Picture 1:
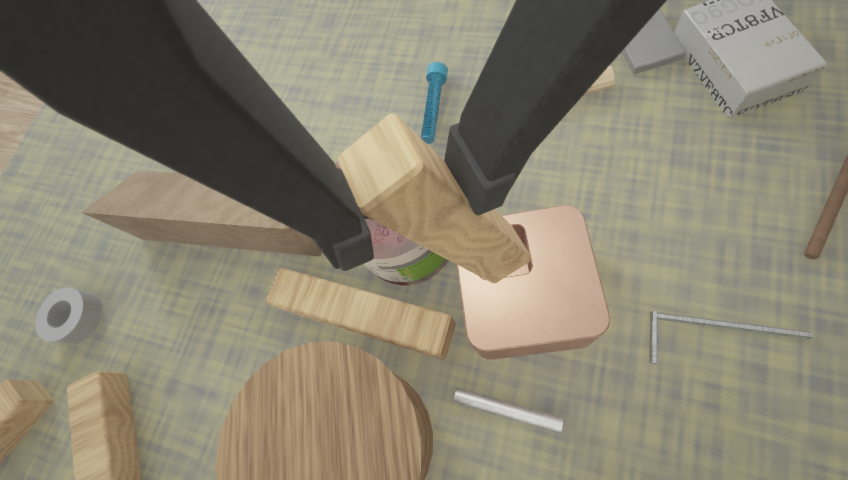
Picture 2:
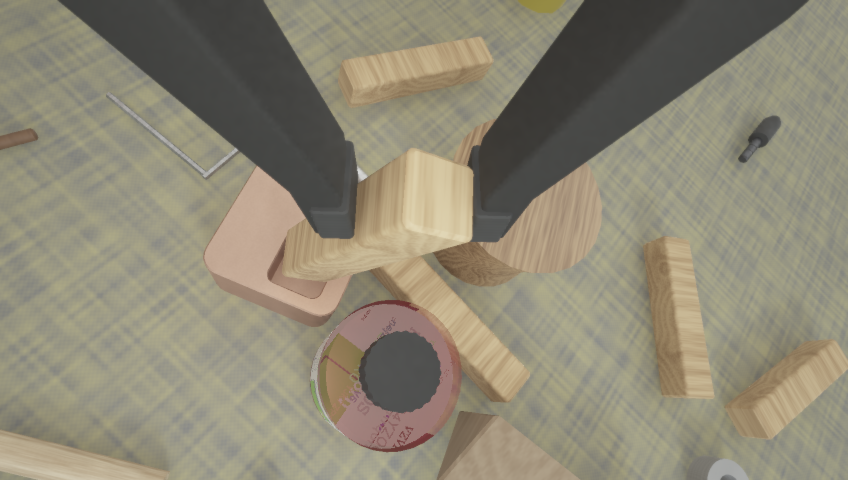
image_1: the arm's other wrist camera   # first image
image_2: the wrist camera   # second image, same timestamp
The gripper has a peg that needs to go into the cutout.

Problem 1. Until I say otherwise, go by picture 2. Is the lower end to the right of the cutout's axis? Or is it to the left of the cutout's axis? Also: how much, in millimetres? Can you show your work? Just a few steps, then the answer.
Lower end at (308, 255), cutout at (303, 265)
Gap along the axis ≈ 5.8 mm
Pushed straight in, it lands at (307, 259)
Its miss has a component of 2.6 px to the right
Scale that way ≈ 2.52 px/mm
Offset = 2.6 / 2.52 = 1.0 mm
Answer: 1.0 mm right
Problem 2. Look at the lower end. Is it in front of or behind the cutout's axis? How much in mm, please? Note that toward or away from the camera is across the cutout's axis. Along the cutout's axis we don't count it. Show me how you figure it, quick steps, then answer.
Picture 2: lower end at (308, 255), cutout at (303, 265)
Picture 1: lower end at (501, 253), cutout at (501, 251)
Let g be the gap along the axis, d the offset away from picture 2's camera, and s the offset to the right in picture 2
s ≈ 1.0 mm
In picture 2 it looks 4.0 mm out along the axis: 0.25 g + 0.97 d - 0.01 s = 4.0
In picture 1 it looks -0.9 mm out along the axis: 0.32 g - 0.9 d - 0.3 s = -0.9
Solving: g = 5.7 mm, d = 2.7 mm
Answer: 2.7 mm behind
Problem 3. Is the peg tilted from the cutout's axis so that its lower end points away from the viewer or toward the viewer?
away
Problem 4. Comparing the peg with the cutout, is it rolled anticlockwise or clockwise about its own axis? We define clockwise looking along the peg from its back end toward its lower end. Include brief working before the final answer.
Across its lower end, its midline runs from (305, 276) to (310, 234)
Matched to the cutout, that would run from (298, 274) to (317, 237)
So it's rolled about 20° anticlockwise
Answer: anticlockwise
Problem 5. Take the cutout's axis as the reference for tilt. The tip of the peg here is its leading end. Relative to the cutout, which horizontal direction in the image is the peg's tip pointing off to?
Left
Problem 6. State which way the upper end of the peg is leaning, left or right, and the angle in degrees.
Right, 17 degrees
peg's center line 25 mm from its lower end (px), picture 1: (479, 237)
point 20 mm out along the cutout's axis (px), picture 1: (500, 235)
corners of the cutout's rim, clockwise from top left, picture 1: (472, 232), (523, 223), (533, 272), (479, 280)
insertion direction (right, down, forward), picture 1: [0.19, 0.34, 0.92]
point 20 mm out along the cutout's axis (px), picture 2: (305, 251)
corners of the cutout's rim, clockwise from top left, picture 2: (290, 230), (339, 253), (316, 300), (264, 278)
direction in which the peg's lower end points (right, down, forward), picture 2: [-0.55, 0.18, 0.82]
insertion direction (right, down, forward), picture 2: [-0.29, 0.30, 0.91]
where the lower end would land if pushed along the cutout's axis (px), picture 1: (502, 258)
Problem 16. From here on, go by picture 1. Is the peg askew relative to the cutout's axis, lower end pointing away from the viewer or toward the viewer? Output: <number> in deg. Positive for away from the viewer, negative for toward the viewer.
+2
